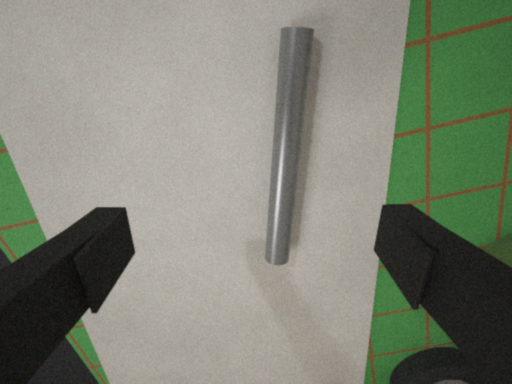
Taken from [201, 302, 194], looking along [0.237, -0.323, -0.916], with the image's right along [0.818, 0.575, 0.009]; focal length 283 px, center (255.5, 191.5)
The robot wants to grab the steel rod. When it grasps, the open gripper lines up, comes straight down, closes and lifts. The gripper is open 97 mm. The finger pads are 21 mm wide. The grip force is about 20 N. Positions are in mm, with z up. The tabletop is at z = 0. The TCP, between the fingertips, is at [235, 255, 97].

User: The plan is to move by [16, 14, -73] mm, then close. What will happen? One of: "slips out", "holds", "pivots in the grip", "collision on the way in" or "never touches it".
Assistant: never touches it

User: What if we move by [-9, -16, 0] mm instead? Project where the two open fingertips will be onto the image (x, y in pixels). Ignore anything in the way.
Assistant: [92, 247] and [331, 245]

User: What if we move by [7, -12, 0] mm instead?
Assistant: [134, 259] and [368, 256]
